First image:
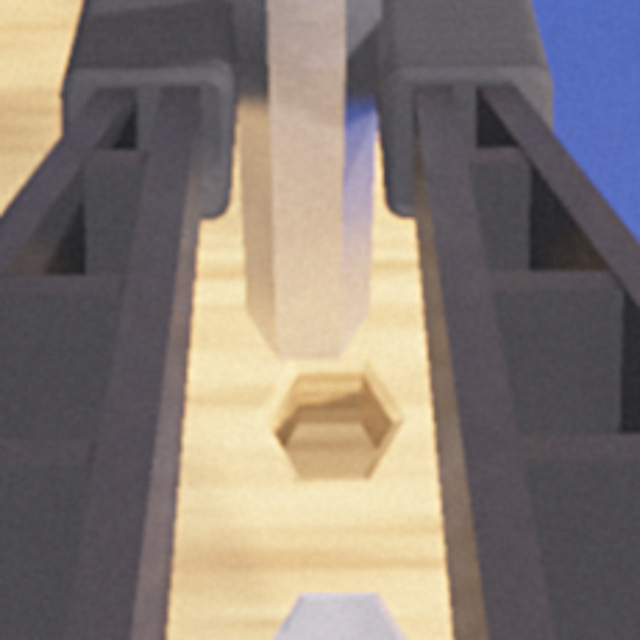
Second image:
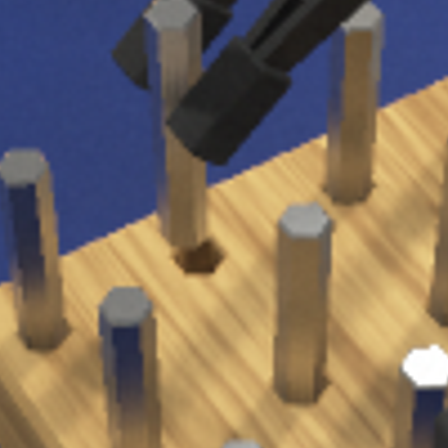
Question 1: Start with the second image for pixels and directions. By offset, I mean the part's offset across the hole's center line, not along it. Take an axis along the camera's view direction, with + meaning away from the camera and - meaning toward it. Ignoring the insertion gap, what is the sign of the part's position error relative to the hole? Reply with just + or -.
-
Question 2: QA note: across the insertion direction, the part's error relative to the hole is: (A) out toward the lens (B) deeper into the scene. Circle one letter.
A
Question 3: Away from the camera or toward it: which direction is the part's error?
Toward the camera.
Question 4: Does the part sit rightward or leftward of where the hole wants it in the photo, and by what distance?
Leftward, 2.2 mm
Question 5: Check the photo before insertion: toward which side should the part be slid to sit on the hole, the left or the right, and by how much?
The right, 2.2 mm
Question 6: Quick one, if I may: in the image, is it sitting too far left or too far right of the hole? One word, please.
left
